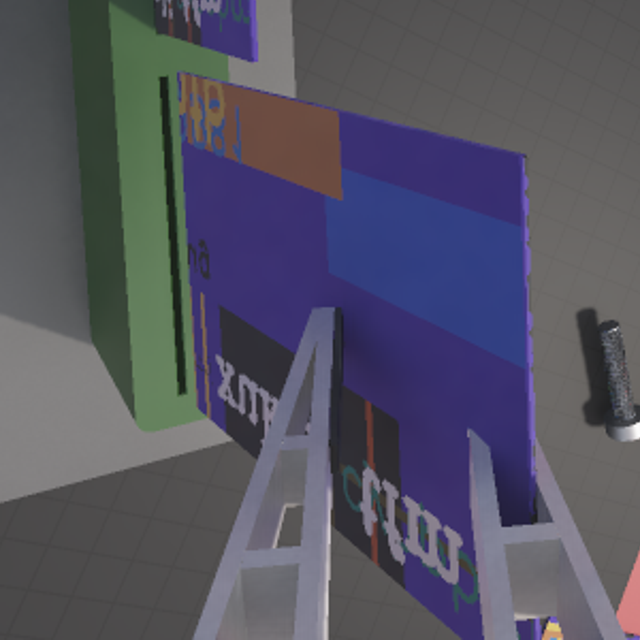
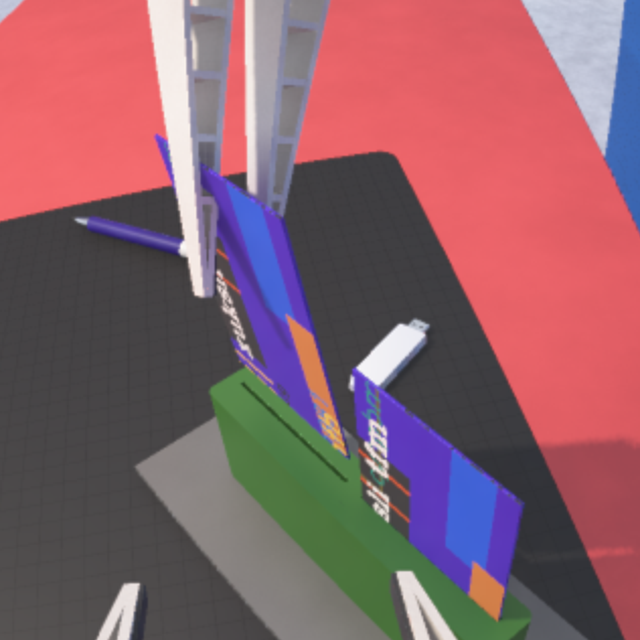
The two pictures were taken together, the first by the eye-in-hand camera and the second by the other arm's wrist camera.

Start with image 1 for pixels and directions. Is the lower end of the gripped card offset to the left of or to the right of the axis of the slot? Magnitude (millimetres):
0.2 mm left

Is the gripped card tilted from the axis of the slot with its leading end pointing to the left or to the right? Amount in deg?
7° left

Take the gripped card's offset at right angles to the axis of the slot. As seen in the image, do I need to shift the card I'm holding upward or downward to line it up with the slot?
downward

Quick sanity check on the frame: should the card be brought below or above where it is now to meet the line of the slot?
Below

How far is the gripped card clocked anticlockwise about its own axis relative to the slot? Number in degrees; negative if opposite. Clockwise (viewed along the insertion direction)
0

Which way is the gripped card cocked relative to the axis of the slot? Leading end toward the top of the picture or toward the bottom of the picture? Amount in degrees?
0°
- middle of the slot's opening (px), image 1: x=173, y=237
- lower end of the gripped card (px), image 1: x=189, y=241
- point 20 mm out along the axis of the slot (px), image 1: x=204, y=268
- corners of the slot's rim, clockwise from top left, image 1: x=159, y=83, x=167, y=82, x=186, y=387, x=178, y=389
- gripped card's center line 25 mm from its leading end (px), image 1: x=257, y=279
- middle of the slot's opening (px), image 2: x=291, y=428
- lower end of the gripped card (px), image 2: x=291, y=406
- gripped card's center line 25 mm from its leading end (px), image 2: x=272, y=351
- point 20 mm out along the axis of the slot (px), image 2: x=283, y=383
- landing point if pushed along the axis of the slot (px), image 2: x=296, y=432
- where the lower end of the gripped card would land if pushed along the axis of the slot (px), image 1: x=171, y=224

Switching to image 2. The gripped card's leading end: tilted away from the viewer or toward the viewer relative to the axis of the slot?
away

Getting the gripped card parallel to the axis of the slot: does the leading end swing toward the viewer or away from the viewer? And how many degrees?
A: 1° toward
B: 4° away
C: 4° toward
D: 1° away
C
